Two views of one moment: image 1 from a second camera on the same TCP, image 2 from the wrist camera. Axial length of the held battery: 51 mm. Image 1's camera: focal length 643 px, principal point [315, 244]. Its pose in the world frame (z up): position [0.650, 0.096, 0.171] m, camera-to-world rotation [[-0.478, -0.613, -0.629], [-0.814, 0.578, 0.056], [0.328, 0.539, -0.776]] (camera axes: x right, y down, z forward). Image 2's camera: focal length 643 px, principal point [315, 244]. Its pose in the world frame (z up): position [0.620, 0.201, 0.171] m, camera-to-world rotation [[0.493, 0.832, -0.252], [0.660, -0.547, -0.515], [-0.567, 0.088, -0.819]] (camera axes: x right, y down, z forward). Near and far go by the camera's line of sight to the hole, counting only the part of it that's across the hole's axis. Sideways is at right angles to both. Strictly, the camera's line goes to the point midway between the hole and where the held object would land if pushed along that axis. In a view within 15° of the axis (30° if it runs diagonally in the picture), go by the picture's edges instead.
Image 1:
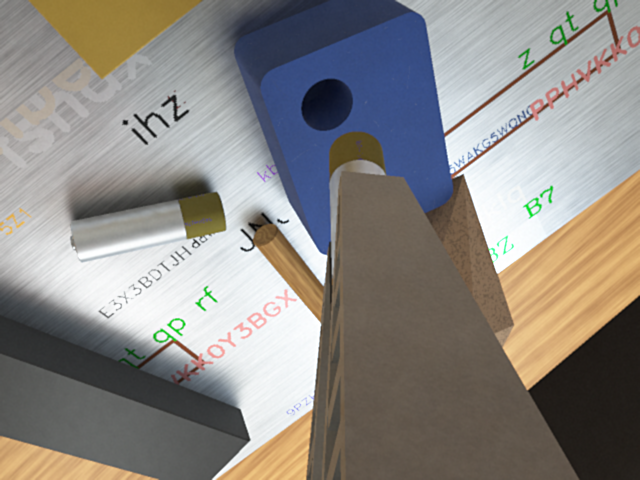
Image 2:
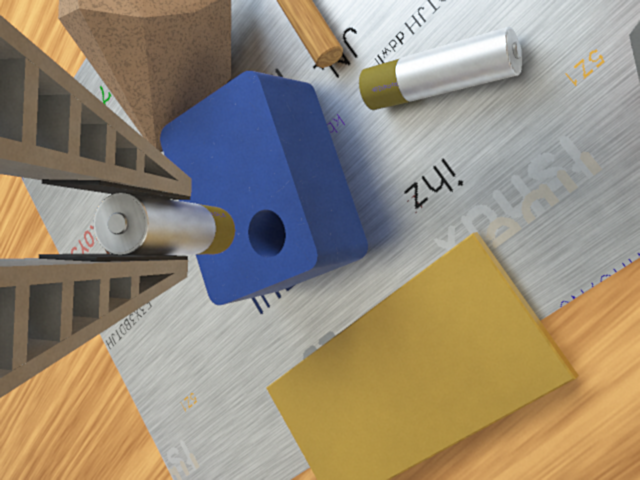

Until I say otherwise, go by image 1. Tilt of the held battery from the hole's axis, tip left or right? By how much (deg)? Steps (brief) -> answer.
Tip at [355, 154]
10 mm back along its center line: [357, 175]
If it were straight, that would be at [370, 171]
The difference has a component of 12.1 px left
At about 4.0 px/mm, that's 12.1 / 4.0 = 3.0 mm
Its back end leans asin(3.0 / 10) = 17° that way, so its tip points right
Final answer: 17° right

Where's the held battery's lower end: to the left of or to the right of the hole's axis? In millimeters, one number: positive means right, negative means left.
-3.2

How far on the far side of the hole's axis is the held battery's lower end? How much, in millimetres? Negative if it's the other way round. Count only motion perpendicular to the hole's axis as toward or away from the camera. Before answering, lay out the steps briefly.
Image 1: tip at [355, 154], hole at [327, 105]
Image 2: tip at [213, 230], hole at [266, 233]
Let g be the gap along the axis, d the offset away from image 1's camera, and s the offset to the right in image 1
s ≈ -3.2 mm
In image 1 it looks 14.4 mm out along the axis: 0.5 g + 0.87 d + 0.01 s = 14.4
In image 2 it looks -2.8 mm across the axis (down is positive): -0.8 d + 0.6 s = -2.8
Solving: g = 27.0 mm, d = 1.1 mm
Final answer: 1.1
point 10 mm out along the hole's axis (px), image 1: [339, 118]
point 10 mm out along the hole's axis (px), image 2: [247, 235]
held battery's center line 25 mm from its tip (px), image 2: [173, 227]
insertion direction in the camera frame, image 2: [0.57, -0.09, 0.82]
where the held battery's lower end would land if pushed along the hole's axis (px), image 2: [270, 224]
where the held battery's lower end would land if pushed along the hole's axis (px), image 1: [321, 115]

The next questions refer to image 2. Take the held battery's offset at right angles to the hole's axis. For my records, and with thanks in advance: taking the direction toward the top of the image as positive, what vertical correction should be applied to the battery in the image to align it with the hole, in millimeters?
-2.8 mm
